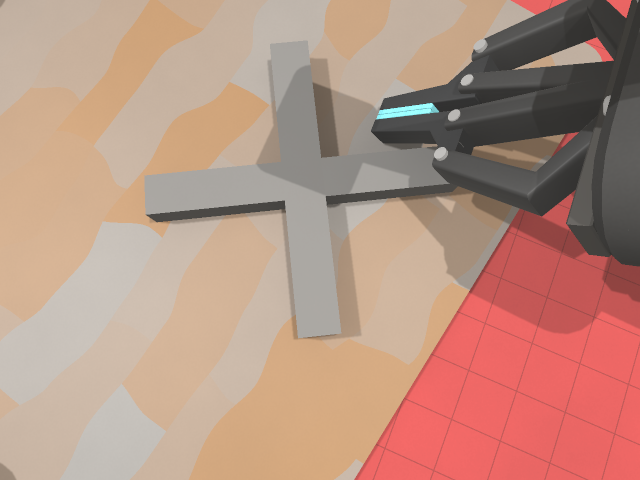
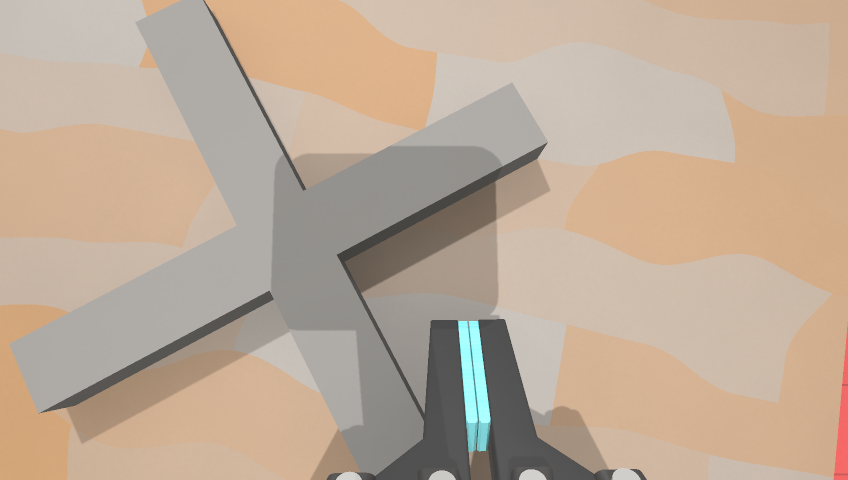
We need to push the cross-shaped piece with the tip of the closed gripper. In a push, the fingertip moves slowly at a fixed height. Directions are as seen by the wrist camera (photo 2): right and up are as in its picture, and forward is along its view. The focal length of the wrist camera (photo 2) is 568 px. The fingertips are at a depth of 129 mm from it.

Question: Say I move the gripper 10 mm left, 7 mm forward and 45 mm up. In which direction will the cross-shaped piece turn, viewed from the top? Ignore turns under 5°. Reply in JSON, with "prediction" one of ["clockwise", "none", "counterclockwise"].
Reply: {"prediction": "counterclockwise"}
